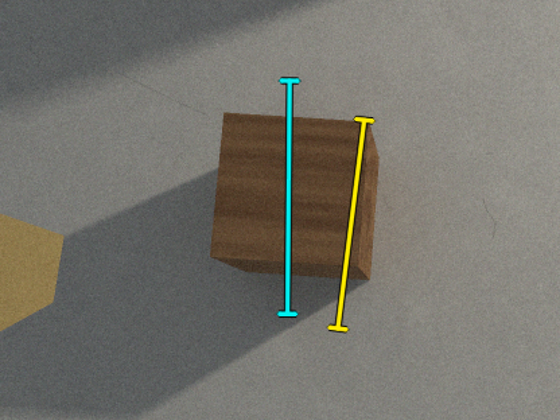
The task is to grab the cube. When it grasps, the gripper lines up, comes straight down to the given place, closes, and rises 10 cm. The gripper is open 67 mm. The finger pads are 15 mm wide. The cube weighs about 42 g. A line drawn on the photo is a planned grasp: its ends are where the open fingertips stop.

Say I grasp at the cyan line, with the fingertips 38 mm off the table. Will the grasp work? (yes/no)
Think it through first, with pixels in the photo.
Open fingertips: (289, 80) and (287, 313)
Way in: clear.
The fingers overlap it by 3 mm from their tips.
Width at the pads: 41 mm
Once gripped, the pads press on it head-on.
Weight: about 42 g
Center of mass: (302, 202), 1 mm horizontally from the middle of where it's gripped
The pads can hold that.
Answer: yes
